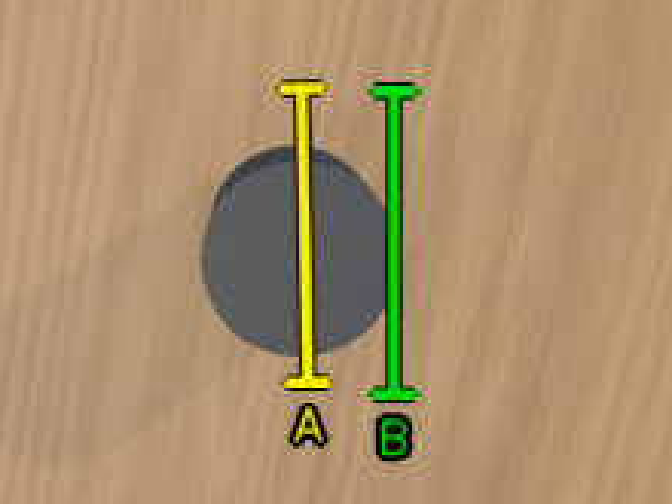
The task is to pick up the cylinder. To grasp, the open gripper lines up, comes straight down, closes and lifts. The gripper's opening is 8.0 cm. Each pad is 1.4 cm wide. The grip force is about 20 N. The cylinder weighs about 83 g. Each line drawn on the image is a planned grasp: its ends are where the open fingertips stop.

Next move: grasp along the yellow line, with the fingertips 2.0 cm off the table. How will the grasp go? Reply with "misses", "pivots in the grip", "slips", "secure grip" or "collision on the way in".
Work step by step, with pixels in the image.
Open fingertips: [301, 88] and [307, 382]
Way in: clear.
The fingers overlap it by 2.9 cm from their tips.
Width at the pads: 4.8 cm
Once gripped, the pads press on it head-on.
Weight: about 83 g
Center of mass: [296, 245], 0.2 cm horizontally from the middle of where it's gripped
The pads can hold that.
Answer: secure grip
